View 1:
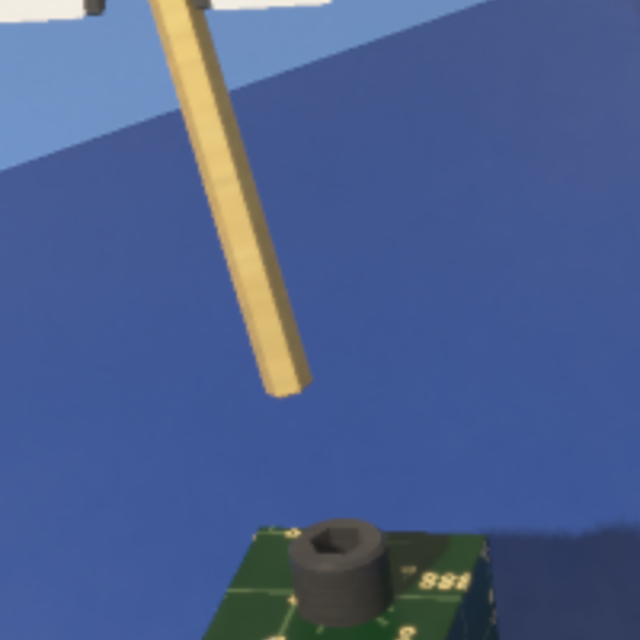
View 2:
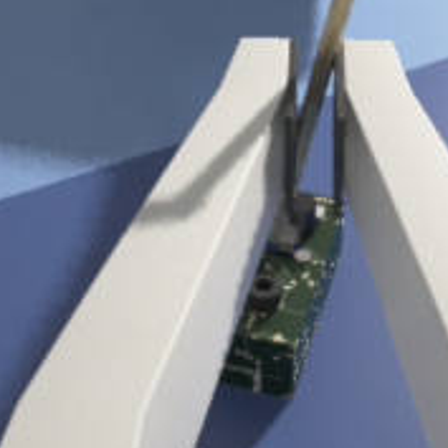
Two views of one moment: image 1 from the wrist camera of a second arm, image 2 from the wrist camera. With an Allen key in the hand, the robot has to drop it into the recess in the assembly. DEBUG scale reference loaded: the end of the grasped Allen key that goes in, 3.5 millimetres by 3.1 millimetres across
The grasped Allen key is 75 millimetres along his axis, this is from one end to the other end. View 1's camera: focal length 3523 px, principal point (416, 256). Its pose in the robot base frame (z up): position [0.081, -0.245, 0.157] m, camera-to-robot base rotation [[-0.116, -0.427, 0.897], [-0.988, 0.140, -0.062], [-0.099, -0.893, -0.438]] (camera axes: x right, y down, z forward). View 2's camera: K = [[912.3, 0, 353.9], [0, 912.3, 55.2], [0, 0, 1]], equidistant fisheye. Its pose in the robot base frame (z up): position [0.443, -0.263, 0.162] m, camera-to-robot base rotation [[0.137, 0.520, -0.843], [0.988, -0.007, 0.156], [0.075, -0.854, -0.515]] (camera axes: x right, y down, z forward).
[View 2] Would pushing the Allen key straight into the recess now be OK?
No. Swing the Allen key's top 9.0° to the left and 7.7° further from the camera, pivoting on its bottom. Twist it 13.5° clockwise, as seen from its top. Shift the Allen key 2.0 mm to the left. Then guide it straight in.
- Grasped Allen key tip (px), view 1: (290, 389)
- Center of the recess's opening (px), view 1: (337, 540)
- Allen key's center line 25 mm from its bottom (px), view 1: (195, 68)
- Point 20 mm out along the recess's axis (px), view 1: (306, 302)
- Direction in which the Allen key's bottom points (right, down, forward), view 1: [0.26, 0.92, 0.31]
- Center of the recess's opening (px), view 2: (264, 284)
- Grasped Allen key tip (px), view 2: (274, 237)
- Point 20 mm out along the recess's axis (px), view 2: (265, 214)
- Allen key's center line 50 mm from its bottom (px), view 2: (329, 46)
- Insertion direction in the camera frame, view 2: [-0.08, 0.85, 0.51]
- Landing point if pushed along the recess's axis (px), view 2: (273, 283)
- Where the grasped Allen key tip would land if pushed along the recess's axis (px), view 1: (310, 546)
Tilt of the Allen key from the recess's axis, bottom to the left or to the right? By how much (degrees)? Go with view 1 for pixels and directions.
Right, 8.6°
